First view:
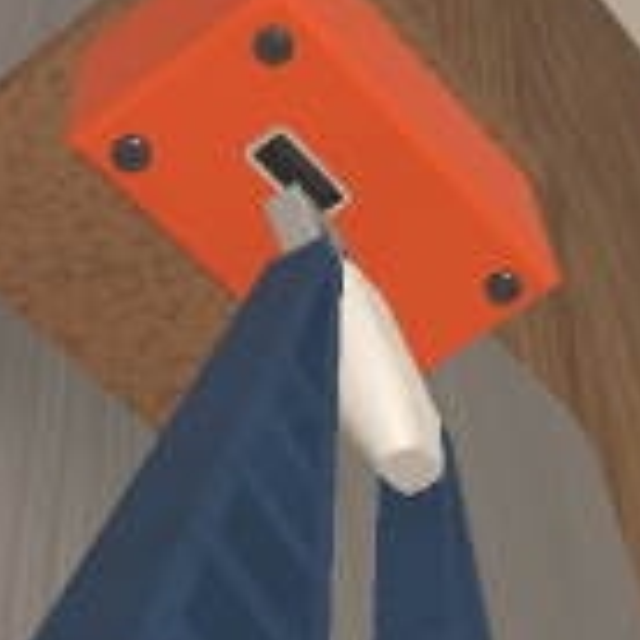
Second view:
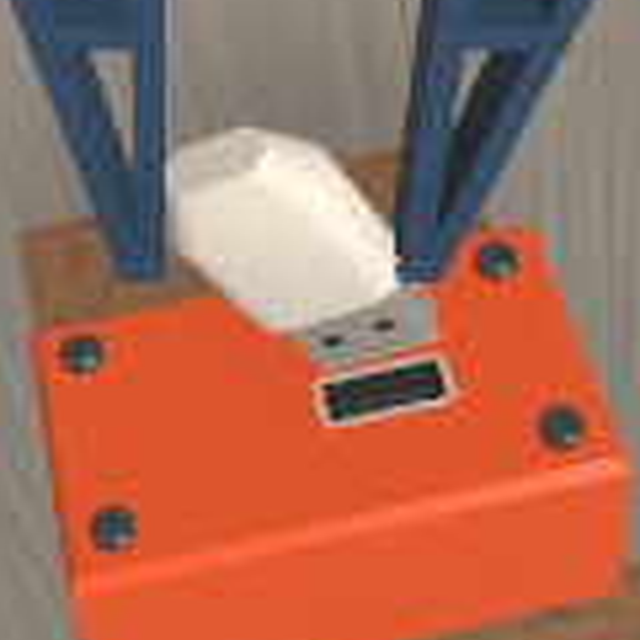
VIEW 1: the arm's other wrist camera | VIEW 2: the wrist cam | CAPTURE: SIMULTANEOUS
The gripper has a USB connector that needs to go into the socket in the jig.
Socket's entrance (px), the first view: [298, 175]
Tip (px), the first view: [301, 216]
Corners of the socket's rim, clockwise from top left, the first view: [250, 153], [280, 131], [345, 197], [315, 219]
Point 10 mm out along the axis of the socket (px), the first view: [301, 222]
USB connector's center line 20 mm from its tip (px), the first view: [361, 355]
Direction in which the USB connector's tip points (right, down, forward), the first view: [-0.35, -0.65, 0.68]
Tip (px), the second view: [380, 338]
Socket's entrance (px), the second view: [383, 390]
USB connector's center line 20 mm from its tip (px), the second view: [289, 242]
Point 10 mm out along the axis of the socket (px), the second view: [379, 332]
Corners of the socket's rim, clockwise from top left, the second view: [319, 385], [436, 359], [449, 396], [330, 422]
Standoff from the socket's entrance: 9.0 mm
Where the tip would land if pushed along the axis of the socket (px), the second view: [384, 391]
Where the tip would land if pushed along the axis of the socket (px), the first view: [298, 175]
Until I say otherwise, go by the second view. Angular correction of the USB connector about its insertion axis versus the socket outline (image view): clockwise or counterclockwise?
counterclockwise
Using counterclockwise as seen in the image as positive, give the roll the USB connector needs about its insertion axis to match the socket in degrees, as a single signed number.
10
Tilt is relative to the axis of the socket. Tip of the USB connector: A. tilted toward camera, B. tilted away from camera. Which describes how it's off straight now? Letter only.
B
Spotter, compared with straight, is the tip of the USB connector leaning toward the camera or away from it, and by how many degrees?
Away from the camera, 7°
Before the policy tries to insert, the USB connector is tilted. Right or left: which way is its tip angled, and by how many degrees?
Right, 22 degrees
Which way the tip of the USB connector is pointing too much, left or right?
It points too much to the right.
